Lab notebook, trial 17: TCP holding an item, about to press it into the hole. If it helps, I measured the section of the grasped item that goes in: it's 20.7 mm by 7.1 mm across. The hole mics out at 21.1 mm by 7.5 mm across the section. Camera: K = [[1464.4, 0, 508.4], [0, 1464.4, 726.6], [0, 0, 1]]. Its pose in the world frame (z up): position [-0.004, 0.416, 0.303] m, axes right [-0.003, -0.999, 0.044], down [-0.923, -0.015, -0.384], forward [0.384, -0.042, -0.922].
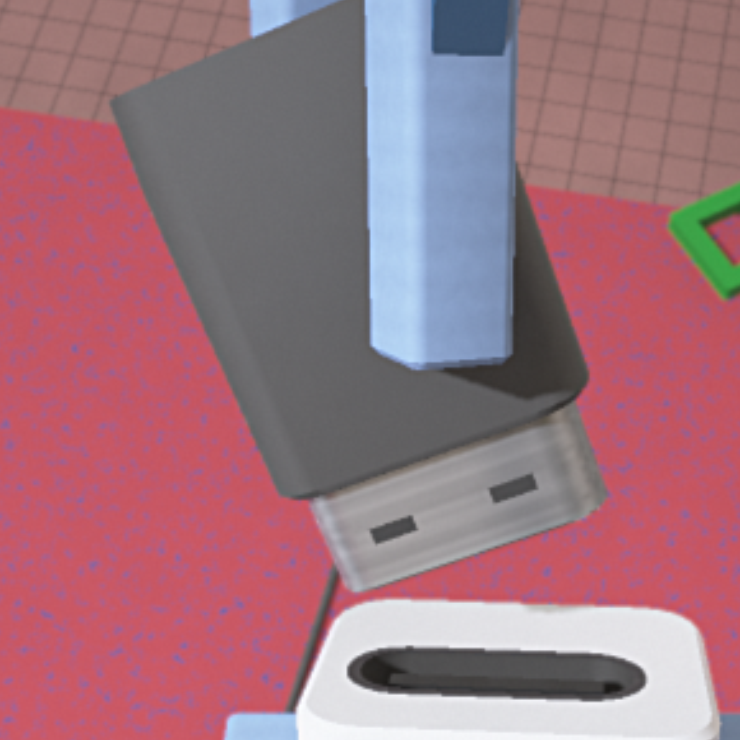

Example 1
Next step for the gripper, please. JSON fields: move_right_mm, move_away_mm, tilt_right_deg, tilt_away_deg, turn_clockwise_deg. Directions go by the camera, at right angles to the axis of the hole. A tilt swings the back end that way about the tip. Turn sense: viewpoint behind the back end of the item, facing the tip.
{"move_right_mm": 1.7, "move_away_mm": 0.9, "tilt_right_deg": 22, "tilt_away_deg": 0, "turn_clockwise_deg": -1}
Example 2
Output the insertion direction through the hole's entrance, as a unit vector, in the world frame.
[-0.68, -0.01, -0.74]
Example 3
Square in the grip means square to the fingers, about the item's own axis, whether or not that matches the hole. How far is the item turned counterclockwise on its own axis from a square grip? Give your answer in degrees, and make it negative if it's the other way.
-29
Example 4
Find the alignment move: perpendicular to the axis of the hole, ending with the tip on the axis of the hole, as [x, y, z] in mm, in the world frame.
[0.6, -1.7, -0.6]
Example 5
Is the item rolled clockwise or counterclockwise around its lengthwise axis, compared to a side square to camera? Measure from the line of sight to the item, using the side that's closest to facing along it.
clockwise
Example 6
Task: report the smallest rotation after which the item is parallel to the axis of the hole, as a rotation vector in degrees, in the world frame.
[16, -1, -15]
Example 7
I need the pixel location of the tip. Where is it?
x=476, y=541
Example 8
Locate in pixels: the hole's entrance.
x=496, y=672
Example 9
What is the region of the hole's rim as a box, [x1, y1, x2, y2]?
[360, 651, 632, 695]
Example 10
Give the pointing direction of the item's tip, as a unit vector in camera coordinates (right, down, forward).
[0.35, 0.85, 0.40]
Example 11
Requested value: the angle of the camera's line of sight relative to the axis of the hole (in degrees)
67
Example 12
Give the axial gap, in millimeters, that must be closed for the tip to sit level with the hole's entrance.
11 mm
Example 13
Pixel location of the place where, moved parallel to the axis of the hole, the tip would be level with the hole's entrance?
x=474, y=677
